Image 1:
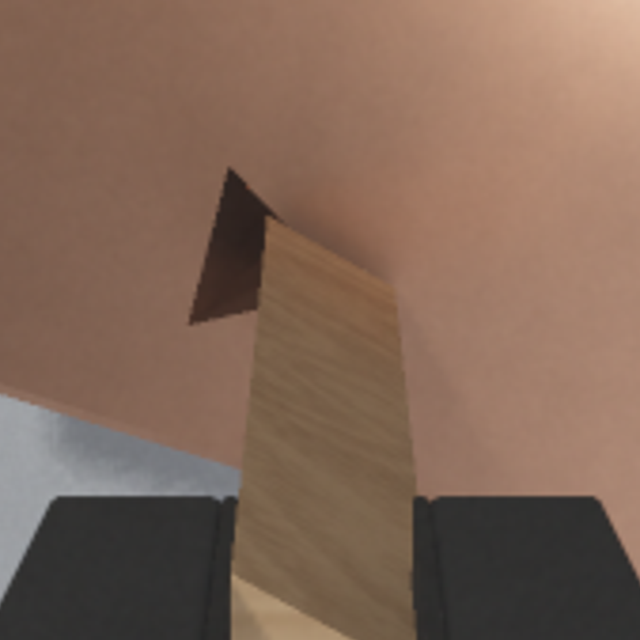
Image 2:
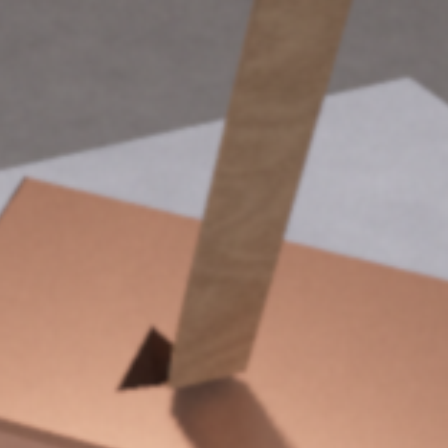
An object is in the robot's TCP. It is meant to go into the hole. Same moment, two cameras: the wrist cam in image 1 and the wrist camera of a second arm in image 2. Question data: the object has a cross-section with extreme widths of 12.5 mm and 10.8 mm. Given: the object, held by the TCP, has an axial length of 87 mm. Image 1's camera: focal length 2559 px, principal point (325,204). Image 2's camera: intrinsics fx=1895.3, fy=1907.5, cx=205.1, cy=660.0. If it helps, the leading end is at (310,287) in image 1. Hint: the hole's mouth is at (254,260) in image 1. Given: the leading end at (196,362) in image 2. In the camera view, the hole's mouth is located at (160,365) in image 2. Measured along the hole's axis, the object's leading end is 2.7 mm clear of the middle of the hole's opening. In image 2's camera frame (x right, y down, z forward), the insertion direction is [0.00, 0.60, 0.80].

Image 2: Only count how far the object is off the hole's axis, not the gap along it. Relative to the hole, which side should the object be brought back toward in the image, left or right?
Left
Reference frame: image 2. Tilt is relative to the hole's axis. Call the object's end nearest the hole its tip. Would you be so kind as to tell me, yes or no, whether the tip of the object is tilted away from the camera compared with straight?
Yes
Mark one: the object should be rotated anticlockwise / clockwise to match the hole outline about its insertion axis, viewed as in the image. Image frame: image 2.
clockwise
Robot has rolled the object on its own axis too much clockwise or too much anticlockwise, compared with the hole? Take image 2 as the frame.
anticlockwise
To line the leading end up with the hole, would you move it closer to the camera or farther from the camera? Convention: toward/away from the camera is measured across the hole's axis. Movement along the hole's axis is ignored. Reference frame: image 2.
Farther
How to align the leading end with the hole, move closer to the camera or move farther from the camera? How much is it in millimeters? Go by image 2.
2.3 mm farther
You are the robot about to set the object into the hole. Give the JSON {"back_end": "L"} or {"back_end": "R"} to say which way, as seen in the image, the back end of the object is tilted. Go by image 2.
{"back_end": "R"}
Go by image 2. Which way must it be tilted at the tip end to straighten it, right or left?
right
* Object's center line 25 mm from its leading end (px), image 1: (308,367)
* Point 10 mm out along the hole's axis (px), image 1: (229,282)
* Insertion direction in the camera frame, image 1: [0.18, -0.16, 0.97]
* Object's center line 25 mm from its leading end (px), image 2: (229,234)
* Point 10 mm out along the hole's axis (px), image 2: (159,313)
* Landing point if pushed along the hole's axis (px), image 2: (197,375)
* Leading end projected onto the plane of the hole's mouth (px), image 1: (316,281)
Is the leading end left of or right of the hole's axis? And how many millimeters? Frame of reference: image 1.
5.4 mm right
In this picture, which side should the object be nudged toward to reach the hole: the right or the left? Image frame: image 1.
It should be nudged toward the left.
